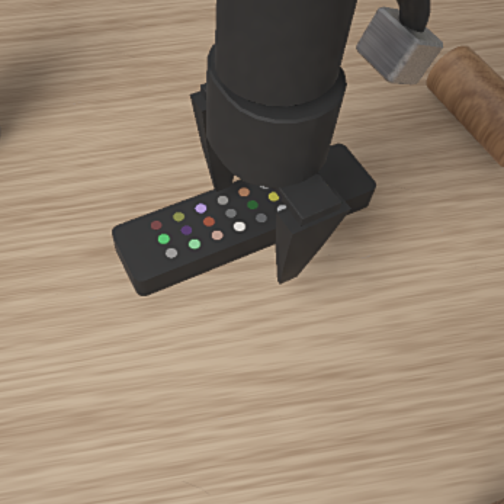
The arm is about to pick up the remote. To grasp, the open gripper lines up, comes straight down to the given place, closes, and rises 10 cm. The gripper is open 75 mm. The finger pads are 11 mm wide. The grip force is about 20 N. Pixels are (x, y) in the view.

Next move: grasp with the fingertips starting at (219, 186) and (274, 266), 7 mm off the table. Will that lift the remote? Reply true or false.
true
